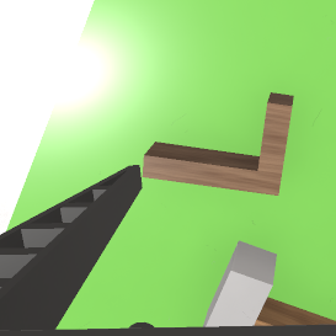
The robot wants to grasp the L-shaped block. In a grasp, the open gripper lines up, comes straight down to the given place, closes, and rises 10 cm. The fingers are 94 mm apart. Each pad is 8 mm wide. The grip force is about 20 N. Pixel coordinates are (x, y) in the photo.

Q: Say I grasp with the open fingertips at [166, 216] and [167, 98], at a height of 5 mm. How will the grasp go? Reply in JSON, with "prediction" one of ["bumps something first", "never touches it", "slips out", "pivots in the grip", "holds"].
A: {"prediction": "holds"}
